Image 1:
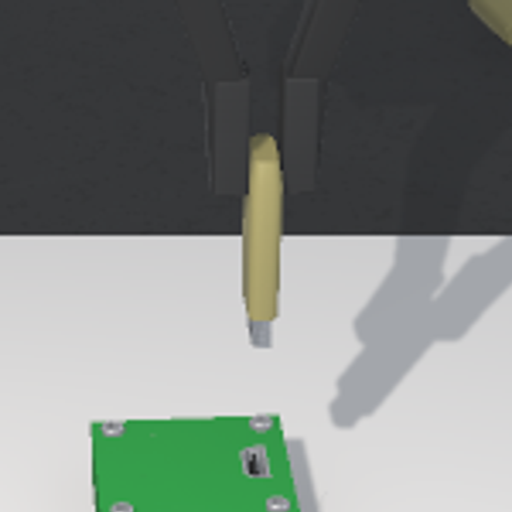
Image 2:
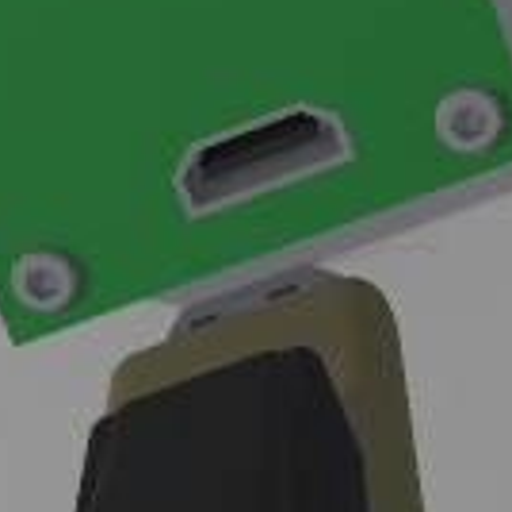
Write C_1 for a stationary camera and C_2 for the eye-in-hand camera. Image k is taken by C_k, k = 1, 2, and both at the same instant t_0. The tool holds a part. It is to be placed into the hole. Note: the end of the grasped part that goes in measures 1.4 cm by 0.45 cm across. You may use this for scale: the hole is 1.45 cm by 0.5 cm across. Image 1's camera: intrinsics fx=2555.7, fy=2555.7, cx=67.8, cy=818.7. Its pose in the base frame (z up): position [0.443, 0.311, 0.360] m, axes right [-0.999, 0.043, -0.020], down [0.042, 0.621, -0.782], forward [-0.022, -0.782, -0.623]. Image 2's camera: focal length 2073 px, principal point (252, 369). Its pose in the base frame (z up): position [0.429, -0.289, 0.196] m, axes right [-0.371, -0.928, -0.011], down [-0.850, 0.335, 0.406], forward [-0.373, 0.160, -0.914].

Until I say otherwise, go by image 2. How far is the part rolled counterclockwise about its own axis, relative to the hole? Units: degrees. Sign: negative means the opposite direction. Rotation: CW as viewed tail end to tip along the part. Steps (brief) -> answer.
Across its tip, its midline runs from (168, 343) to (342, 278)
Matched to the hole, that would run from (168, 343) to (342, 278)
So it's rolled about 0°
Answer: 0
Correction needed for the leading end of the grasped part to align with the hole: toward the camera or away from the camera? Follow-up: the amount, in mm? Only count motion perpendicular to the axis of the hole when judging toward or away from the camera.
0.0 mm
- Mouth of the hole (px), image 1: (254, 462)
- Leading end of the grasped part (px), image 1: (258, 335)
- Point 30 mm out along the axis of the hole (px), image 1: (258, 359)
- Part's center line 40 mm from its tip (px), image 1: (263, 187)
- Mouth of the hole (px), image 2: (258, 156)
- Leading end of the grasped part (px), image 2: (254, 311)
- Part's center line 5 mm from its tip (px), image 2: (254, 337)
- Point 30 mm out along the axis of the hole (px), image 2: (255, 278)
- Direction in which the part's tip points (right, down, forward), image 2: [0.01, -0.41, 0.91]
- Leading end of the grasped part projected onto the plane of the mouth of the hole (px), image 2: (258, 156)
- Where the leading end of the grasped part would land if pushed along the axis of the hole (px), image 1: (254, 462)
